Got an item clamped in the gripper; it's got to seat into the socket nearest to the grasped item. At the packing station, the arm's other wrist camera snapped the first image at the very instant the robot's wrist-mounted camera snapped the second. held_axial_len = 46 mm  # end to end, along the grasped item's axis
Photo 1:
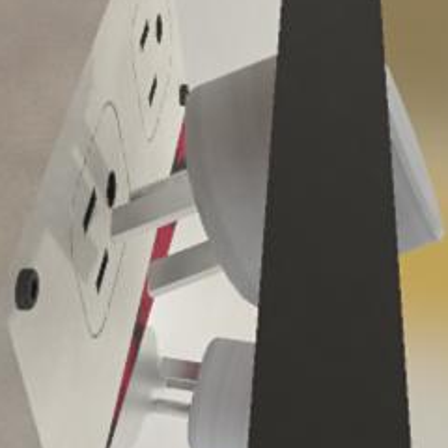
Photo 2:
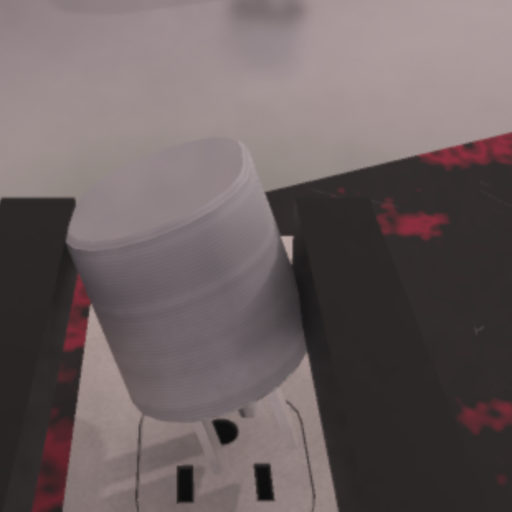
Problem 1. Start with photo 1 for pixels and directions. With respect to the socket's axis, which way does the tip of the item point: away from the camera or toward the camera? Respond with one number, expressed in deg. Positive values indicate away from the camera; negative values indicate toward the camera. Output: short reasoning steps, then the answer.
If it were straight, the item would be seen about 77° from end-on
It's seen about 71° from end-on
Its back end leans 77 - 71 = 6° toward the camera, so its tip points away from the camera
Answer: 6

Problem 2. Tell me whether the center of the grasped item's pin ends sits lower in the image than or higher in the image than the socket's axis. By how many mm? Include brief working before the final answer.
Tip at [131, 231], socket at [103, 216]
Gap along the axis ≈ 3.3 mm
Pushed straight in, it lands at [111, 231]
Its miss has a component of 14.8 px down in the image
Scale that way ≈ 6.6 px/mm
Offset = 14.8 / 6.6 = 2.2 mm
Answer: 2.2 mm lower

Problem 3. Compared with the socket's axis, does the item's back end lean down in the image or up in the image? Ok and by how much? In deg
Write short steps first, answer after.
Tip at [131, 231]
30 mm back along its center line: [307, 162]
If it were straight, that would be at [321, 232]
The difference has a component of 68.6 px up in the image
At about 6.54 px/mm, that's 68.6 / 6.54 = 10.5 mm
Its back end leans asin(10.5 / 30) = 20° that way, so its tip points down in the image
Answer: 20° up

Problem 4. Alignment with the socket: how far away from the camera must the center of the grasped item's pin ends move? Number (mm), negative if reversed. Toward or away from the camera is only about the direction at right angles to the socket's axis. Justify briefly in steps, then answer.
Photo 1: tip at [131, 231], socket at [103, 216]
Photo 2: tip at [254, 432], socket at [222, 458]
Let g be the gap along the axis, d the offset away from photo 1's camera, and s the offset downward in photo 1
s ≈ 2.2 mm
In photo 1 it looks 4.5 mm out along the axis: 0.97 g + 0.25 d = 4.5
In photo 2 it looks 5.3 mm across the axis (right is positive): 0.68 d + 0.73 s = 5.3
Solving: g = 3.2 mm, d = 5.4 mm
Answer: -5.4
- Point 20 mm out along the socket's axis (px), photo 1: [232, 216]
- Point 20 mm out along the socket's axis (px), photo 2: [222, 360]
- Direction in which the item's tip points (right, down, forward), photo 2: [0.35, 0.92, 0.17]
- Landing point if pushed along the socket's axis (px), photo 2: [254, 447]

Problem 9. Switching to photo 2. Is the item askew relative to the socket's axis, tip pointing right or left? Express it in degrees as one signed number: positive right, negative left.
20

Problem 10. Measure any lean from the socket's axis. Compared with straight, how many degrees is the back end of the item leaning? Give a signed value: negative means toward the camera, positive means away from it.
+9°

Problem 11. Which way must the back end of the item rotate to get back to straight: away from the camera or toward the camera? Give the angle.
Toward the camera, 9°
